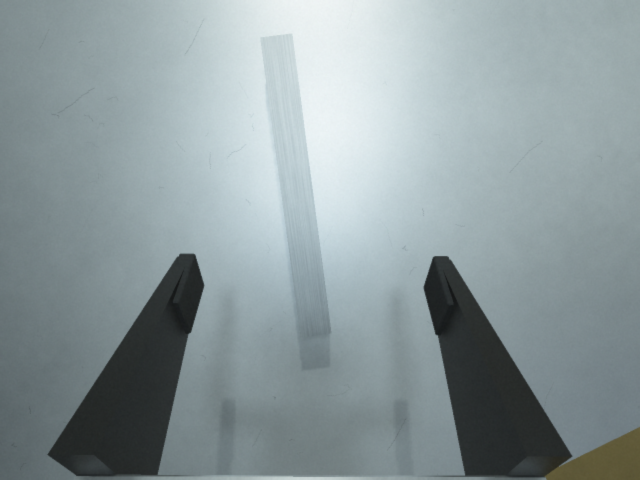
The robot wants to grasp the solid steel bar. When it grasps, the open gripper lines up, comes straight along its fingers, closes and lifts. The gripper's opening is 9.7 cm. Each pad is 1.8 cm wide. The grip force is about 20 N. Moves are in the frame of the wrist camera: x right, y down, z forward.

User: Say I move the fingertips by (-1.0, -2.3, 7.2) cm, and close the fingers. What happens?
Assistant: It's held firmly, and lifts cleanly.

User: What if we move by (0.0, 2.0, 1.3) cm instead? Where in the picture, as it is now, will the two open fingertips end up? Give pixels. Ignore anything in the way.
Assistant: (209, 310) and (419, 312)

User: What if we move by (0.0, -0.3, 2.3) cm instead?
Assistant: (215, 259) and (414, 261)
